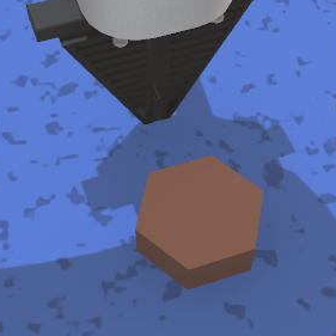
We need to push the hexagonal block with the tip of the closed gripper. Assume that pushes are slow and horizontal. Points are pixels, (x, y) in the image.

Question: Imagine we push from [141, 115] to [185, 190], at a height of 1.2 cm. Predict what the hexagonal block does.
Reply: It slides along with almost no turn.
